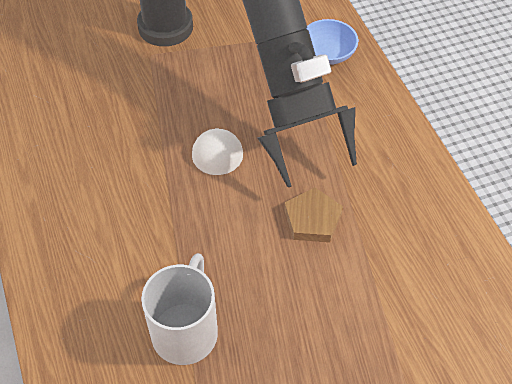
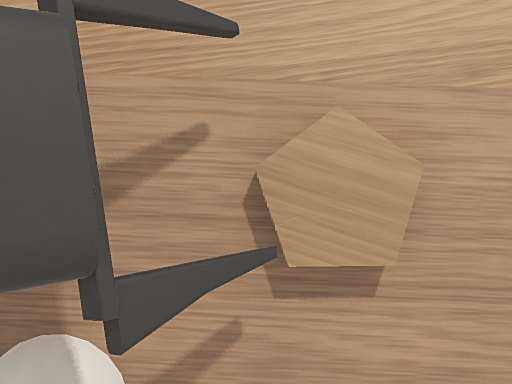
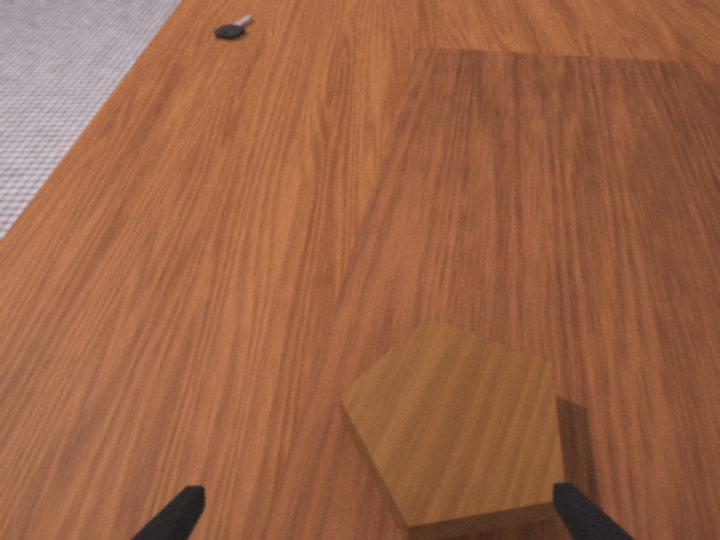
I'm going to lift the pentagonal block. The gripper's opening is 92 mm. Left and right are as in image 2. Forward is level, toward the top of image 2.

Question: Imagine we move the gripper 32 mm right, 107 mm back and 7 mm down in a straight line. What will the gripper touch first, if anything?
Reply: Nothing
